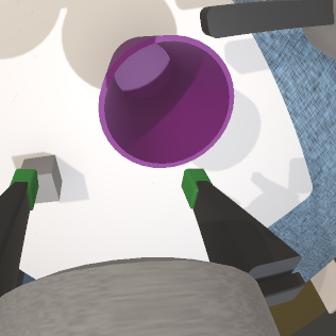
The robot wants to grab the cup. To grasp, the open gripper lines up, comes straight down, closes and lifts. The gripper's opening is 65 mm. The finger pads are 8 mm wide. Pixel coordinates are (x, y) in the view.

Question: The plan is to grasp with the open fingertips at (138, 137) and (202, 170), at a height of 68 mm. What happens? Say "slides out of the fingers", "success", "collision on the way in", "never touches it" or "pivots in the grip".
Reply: collision on the way in
